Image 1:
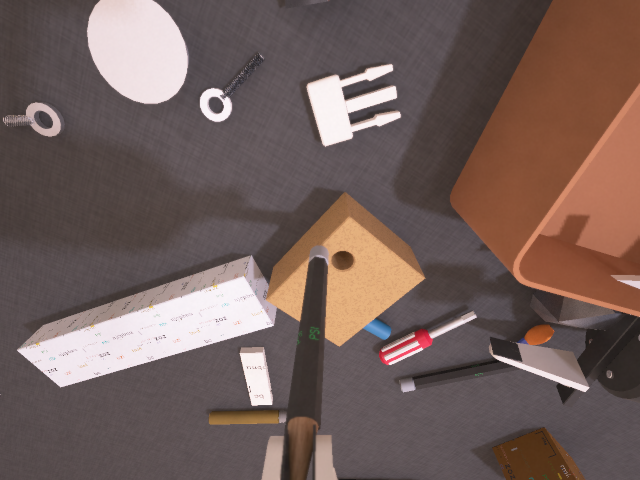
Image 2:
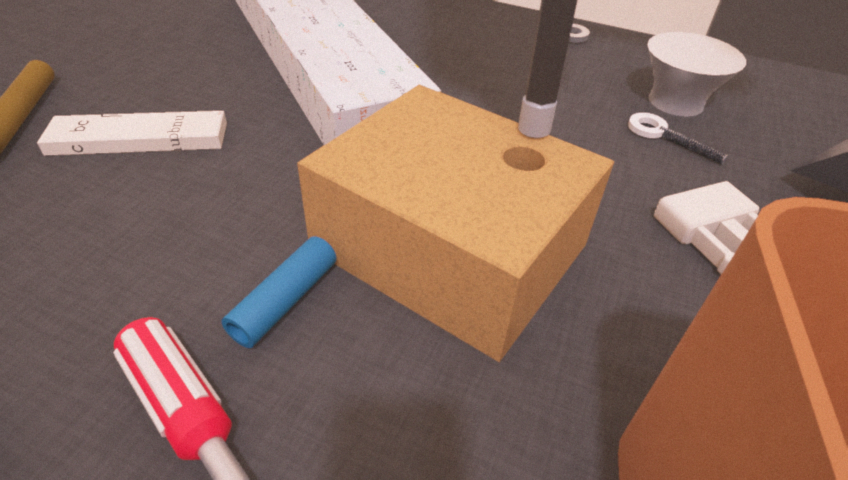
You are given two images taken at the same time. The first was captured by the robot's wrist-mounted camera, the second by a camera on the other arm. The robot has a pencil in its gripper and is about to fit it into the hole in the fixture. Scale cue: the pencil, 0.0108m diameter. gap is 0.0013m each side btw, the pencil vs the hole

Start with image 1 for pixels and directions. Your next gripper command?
Tilt the pencil's back end 2° right, pivoting on its leading end. Move the pencil 13.2 mm right and 6.9 mm away from the camera. Then slide it straight in.
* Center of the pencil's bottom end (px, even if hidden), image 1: (319, 252)
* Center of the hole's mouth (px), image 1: (342, 261)
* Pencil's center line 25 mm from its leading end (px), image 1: (317, 278)
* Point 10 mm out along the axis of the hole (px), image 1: (343, 271)
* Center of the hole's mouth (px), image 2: (524, 156)
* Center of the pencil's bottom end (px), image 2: (533, 131)
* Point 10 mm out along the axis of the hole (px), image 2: (529, 129)
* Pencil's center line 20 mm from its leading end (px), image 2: (544, 75)
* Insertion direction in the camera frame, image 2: [-0.04, 0.72, 0.70]
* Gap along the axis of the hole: 0.3 mm
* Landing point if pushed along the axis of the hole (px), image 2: (533, 132)
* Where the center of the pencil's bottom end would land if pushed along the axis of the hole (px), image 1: (319, 252)
